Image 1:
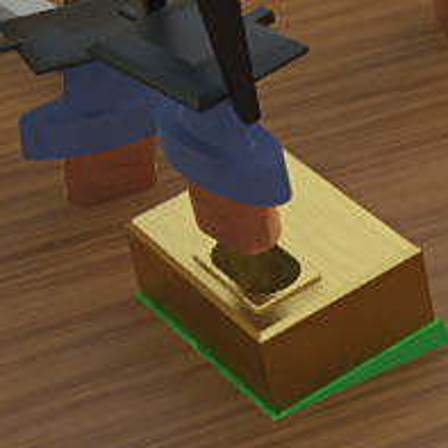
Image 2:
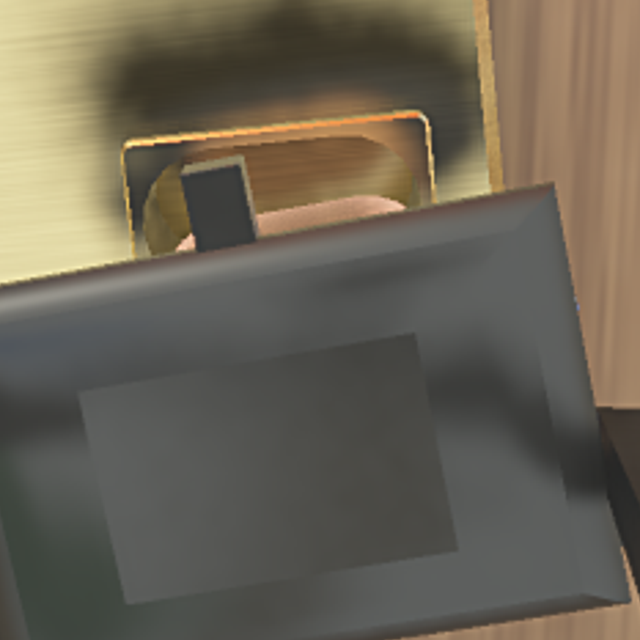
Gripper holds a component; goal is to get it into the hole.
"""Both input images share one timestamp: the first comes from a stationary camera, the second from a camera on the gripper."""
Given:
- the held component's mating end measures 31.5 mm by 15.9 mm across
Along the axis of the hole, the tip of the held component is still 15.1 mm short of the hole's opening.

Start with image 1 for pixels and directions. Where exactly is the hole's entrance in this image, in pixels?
[255, 262]

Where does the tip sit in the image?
[239, 229]

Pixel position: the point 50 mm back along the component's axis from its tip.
[203, 82]

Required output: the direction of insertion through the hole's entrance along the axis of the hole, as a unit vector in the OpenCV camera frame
[0.11, 0.88, 0.45]

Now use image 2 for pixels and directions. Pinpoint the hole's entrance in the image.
[282, 216]

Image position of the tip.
[300, 272]

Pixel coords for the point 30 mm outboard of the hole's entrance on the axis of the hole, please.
[278, 278]

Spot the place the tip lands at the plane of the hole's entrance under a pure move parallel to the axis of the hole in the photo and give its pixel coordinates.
[300, 241]

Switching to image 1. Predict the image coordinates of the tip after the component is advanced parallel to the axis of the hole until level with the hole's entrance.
[249, 270]

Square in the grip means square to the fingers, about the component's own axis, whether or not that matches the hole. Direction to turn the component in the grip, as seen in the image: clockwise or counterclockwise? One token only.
clockwise

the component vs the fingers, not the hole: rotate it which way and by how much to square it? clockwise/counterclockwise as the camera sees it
clockwise, 13.0°

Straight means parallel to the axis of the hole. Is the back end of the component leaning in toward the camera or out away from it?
away

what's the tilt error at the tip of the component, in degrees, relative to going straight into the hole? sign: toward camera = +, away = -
+2.1°

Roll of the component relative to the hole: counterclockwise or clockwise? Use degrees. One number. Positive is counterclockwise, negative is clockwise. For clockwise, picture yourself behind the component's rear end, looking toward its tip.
5.4

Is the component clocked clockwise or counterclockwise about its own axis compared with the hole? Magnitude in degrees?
Counterclockwise, 5.4°
